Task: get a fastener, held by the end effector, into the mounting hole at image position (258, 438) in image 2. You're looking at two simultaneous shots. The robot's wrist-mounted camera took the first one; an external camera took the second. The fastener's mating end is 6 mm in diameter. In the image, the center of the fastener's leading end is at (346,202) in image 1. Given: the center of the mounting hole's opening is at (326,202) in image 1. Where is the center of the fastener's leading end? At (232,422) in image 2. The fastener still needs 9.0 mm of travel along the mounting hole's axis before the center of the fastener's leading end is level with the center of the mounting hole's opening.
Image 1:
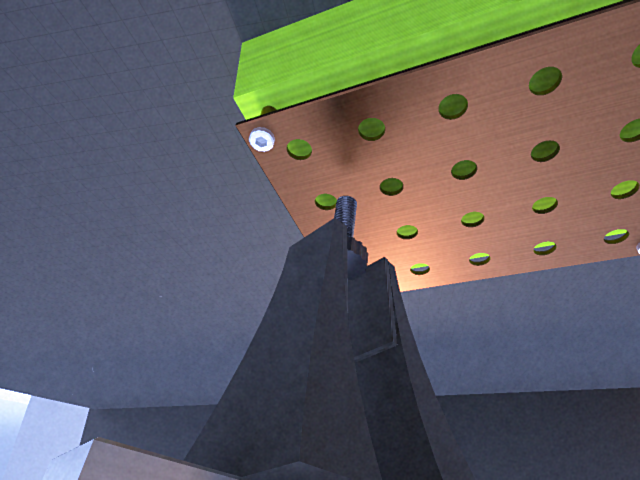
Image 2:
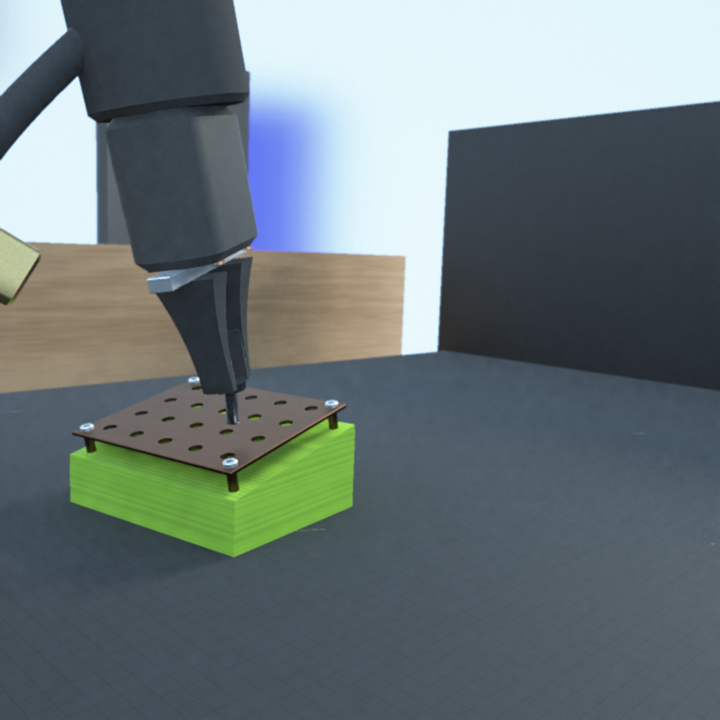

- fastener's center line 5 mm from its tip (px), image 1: (345,215)
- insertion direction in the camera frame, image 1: [0.07, -0.74, 0.67]
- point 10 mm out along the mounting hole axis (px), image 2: (255,419)
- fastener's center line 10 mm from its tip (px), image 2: (231,403)
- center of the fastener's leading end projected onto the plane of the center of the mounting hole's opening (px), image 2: (235,440)
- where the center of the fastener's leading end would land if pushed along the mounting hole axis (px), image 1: (347,181)

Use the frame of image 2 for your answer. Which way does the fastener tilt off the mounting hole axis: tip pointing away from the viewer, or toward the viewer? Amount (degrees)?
away, 2 deg

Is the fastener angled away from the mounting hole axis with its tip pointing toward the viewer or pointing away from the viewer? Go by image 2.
away

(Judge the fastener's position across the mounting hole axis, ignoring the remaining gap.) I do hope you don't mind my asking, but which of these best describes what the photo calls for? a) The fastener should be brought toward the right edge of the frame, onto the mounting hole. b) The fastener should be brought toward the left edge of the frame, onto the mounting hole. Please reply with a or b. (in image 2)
a

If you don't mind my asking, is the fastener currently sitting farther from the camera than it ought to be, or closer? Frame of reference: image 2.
farther

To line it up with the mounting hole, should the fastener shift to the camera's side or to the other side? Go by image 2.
the camera's side

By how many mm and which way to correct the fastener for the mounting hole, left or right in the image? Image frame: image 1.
6.1 mm left

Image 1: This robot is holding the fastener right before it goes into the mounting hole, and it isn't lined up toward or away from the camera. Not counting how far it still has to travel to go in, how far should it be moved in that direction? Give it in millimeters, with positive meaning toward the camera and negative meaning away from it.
-9.1 mm

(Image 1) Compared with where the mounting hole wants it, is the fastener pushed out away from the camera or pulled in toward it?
Pulled in
